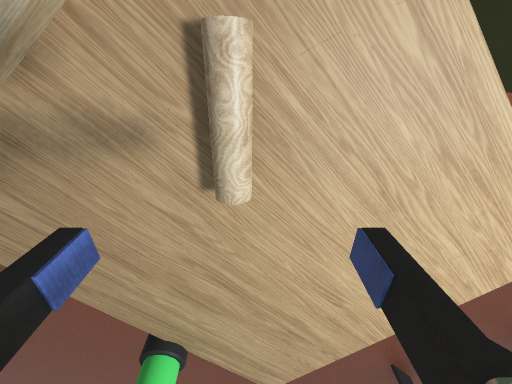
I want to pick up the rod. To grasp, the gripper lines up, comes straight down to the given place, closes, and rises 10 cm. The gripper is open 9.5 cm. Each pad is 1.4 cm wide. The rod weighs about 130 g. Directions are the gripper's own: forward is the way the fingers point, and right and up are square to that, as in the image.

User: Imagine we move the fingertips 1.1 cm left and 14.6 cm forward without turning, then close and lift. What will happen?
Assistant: It slips out of the fingers as they lift.

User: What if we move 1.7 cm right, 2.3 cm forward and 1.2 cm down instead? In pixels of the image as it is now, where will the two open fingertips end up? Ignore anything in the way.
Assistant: (169, 229) and (364, 229)

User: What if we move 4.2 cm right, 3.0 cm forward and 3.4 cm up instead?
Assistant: (213, 131) and (441, 132)
